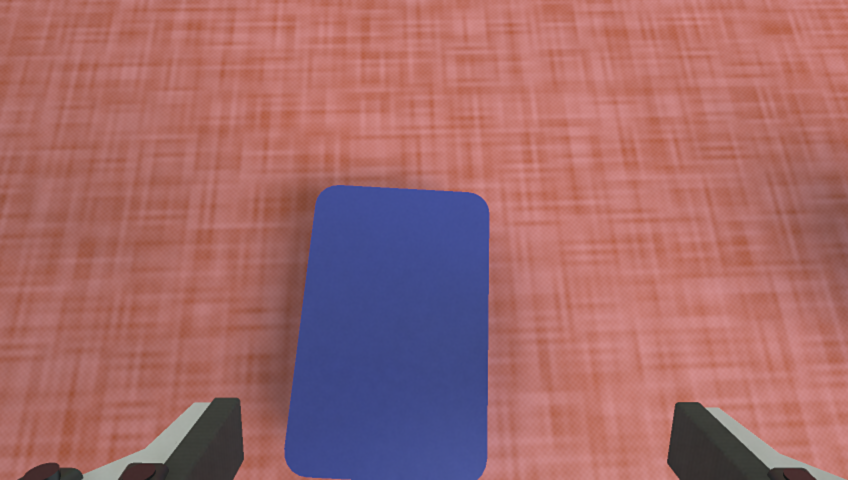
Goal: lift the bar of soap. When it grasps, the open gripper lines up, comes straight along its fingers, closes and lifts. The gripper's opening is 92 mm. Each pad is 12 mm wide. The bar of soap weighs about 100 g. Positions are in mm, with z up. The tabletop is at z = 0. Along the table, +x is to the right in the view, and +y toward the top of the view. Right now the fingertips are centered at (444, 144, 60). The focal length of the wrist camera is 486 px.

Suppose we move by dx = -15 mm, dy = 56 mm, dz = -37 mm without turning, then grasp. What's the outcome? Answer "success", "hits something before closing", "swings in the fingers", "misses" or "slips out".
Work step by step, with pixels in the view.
Open fingertips: (255, 234) and (540, 239)
Their height above the table: 23 mm
Way in: clear.
The fingers overlap it by 7 mm from their tips.
Width at the pads: 56 mm
Once gripped, the pads press on it head-on.
Weight: about 100 g
Center of mass: (396, 327)
The pads can hold that.
Answer: success

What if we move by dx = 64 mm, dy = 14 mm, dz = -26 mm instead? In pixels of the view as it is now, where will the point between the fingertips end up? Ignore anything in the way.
(677, 368)

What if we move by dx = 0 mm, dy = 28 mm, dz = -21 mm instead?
(449, 316)
